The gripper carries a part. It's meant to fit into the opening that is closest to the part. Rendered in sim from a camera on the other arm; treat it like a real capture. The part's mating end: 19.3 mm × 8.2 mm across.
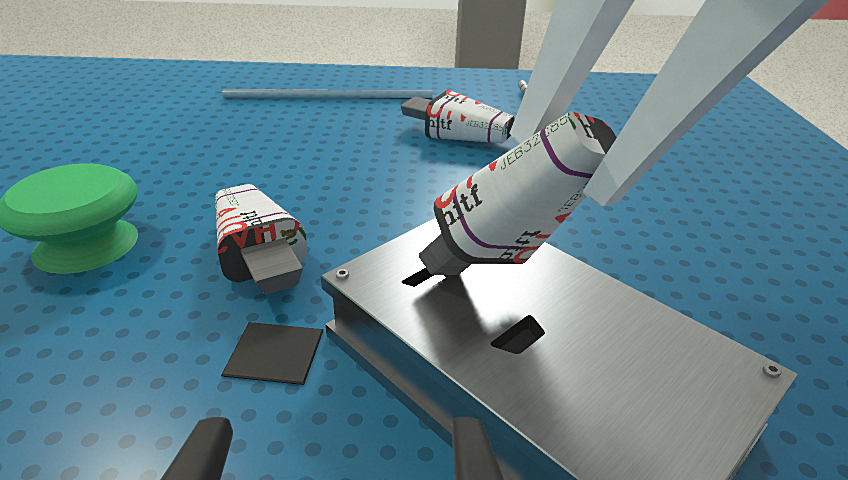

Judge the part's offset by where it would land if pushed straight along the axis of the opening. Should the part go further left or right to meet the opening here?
left
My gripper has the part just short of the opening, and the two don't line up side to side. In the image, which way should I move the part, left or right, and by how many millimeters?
Left, 4.0 mm
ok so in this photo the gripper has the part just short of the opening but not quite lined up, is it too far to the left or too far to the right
too far to the right
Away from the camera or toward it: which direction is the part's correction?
Toward the camera.
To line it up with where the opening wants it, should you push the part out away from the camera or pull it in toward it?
Pull in
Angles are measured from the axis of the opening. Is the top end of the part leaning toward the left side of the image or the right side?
Right side
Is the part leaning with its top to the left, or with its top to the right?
Top to the right
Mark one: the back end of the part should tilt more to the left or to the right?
left
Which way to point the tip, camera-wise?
Toward the camera.
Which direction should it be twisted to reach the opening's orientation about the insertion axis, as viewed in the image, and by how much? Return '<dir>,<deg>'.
counterclockwise,18
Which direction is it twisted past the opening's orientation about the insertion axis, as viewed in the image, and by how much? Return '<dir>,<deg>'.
clockwise,18
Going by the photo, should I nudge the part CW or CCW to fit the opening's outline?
Nudge it 18° CCW.
